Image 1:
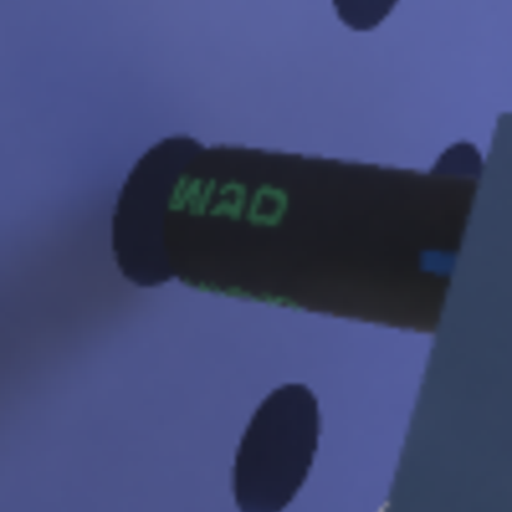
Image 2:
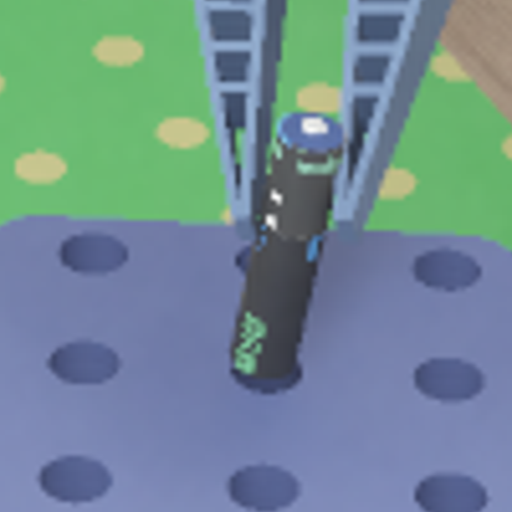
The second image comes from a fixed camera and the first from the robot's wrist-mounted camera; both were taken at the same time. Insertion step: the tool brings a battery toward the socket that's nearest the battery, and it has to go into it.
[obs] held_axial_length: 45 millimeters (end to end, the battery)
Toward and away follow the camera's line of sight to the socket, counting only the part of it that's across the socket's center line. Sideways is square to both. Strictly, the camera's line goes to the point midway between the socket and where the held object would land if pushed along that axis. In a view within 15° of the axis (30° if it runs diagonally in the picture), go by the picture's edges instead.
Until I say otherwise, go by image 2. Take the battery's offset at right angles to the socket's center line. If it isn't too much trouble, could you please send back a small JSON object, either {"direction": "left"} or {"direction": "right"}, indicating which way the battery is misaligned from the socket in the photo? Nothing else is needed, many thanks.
{"direction": "left"}
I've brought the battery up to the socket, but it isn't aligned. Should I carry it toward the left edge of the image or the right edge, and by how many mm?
The right edge, 0.8 mm
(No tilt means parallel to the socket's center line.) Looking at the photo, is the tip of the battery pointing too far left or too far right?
It's pointing too far left.
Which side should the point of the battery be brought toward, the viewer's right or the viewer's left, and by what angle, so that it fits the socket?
The viewer's right, 7°
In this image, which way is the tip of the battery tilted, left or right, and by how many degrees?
Left, 7 degrees
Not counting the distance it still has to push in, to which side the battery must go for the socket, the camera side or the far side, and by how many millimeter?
To the far side, 1.2 mm.
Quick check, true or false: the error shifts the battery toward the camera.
True
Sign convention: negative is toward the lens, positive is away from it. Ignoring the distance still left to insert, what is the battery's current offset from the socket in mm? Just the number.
-1.2
